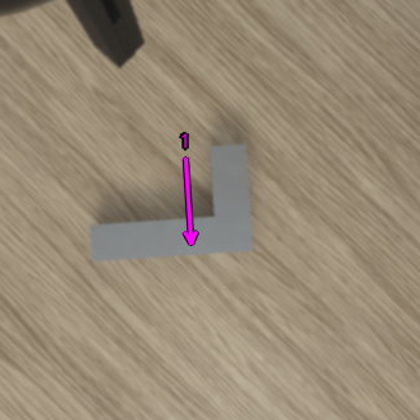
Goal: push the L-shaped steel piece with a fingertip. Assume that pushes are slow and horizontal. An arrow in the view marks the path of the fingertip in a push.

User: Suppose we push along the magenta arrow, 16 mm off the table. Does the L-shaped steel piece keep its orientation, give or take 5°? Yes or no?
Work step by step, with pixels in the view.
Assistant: The push goes from (185, 158) to (191, 243).
In the view, it goes mostly down.
The center of mass is at (190, 220).
The push's line passes through the center of mass.
Pushing down, through the center of mass, slides it with almost no turn.
Answer: Yes
